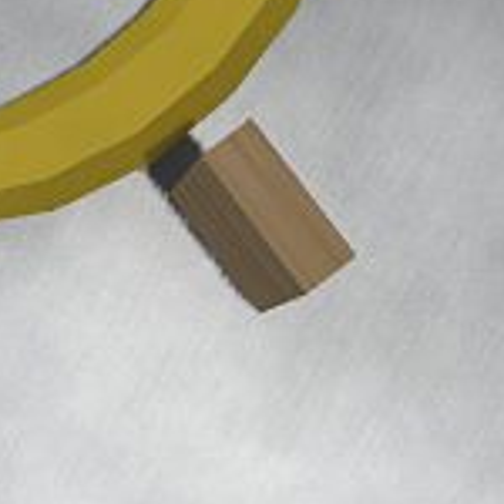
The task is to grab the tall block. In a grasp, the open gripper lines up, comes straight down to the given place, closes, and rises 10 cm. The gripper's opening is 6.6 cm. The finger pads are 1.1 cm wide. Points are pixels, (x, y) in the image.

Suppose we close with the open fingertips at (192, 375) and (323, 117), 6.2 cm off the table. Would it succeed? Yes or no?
Yes
